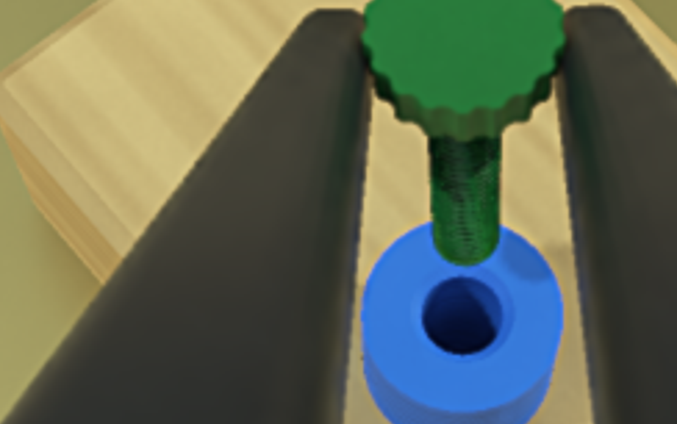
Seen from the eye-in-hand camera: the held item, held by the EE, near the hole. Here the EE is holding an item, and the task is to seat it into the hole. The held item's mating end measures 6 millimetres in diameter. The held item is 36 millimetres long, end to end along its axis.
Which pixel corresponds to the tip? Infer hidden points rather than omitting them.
(465, 236)

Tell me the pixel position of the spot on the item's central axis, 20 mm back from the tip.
(464, 127)

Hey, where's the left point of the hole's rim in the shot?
(421, 308)

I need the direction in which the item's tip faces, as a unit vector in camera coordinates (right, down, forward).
[0.02, 0.52, 0.85]

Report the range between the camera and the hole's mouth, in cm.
18.2 cm

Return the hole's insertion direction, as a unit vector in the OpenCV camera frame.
[-0.02, 0.44, 0.90]

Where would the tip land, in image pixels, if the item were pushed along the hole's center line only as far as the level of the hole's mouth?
(463, 265)

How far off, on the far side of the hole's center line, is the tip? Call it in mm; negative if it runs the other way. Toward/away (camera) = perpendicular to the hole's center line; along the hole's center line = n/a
4.3

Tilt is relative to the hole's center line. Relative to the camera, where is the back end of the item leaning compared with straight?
Away from the camera
